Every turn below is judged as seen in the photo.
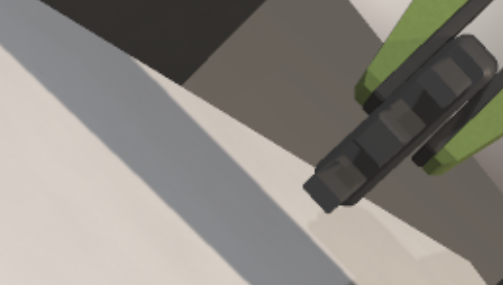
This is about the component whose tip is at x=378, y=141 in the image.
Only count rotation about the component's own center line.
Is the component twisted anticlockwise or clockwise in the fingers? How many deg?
clockwise, 2 deg
